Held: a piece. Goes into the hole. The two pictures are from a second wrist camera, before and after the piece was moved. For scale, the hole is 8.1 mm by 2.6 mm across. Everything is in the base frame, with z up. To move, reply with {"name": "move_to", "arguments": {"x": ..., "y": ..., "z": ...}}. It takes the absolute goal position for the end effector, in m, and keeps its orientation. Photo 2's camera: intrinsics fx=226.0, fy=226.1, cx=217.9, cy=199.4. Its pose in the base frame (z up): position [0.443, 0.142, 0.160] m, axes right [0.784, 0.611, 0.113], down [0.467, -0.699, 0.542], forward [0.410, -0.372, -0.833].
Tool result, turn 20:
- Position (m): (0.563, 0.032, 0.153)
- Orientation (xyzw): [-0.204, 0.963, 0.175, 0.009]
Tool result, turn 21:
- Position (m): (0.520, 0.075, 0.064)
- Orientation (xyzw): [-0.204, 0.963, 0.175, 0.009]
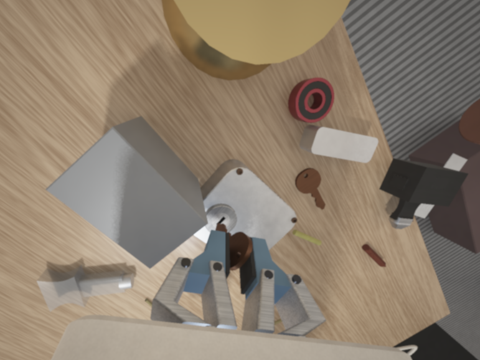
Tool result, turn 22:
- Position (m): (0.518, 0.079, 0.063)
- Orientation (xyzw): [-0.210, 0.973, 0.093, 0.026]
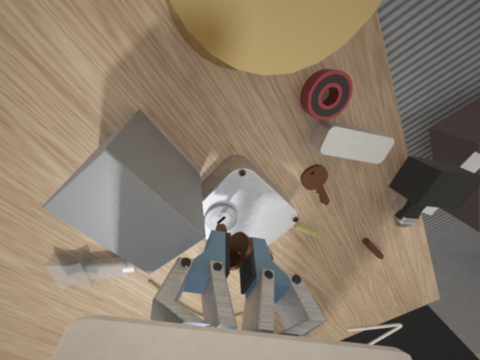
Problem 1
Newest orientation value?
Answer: [-0.210, 0.973, 0.093, 0.026]
